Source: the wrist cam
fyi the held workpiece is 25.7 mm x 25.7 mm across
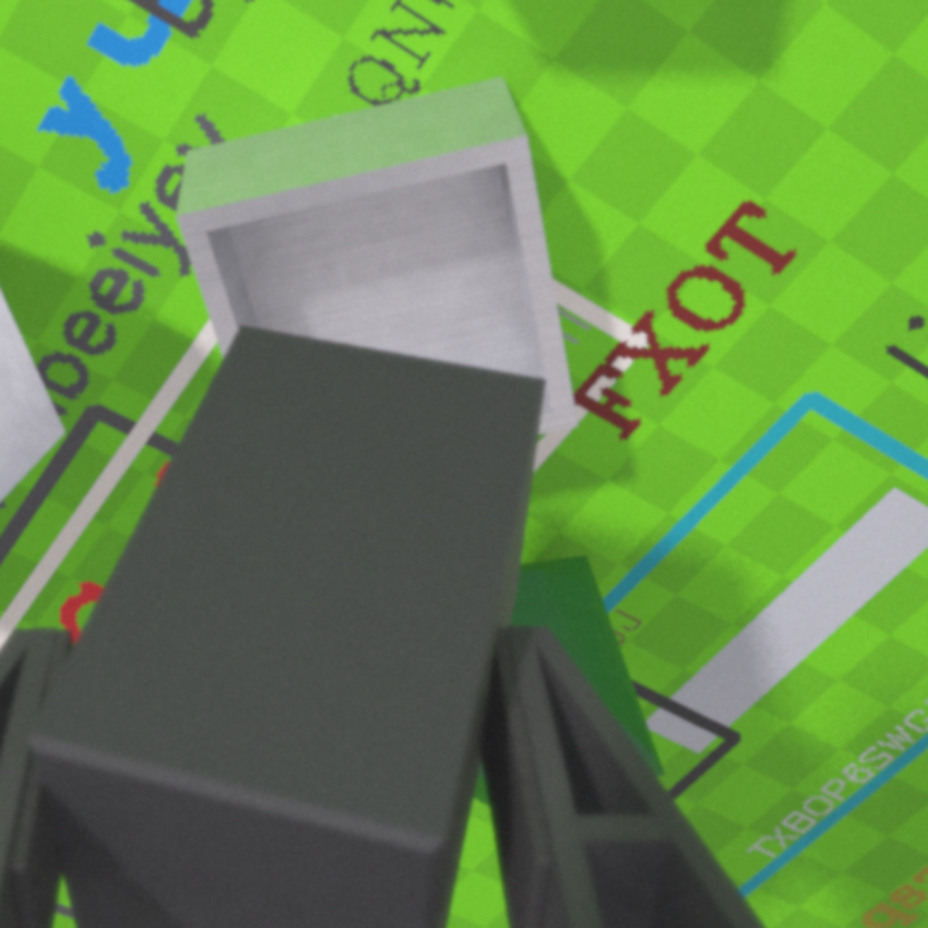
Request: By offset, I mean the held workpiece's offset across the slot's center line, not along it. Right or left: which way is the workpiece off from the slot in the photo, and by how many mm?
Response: Left, 1.5 mm
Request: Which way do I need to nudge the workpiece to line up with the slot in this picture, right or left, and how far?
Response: Right, 1.5 mm
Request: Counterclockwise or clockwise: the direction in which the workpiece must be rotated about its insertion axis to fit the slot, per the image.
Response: counterclockwise
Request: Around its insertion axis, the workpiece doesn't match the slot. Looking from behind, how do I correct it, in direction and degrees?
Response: Counter-clockwise by 15°
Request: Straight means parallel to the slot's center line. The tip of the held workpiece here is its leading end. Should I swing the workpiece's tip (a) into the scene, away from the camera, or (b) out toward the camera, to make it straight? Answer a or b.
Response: a
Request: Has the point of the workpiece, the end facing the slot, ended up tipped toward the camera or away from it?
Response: Toward the camera
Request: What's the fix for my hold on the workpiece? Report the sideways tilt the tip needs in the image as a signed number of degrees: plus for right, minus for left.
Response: -18°
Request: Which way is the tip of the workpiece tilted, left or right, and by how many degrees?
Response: Right, 18 degrees
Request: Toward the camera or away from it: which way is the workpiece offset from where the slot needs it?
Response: Toward
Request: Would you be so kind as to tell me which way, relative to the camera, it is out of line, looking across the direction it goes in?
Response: Toward the camera
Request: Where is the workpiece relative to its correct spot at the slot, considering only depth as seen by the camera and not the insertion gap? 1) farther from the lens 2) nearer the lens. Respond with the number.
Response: 2
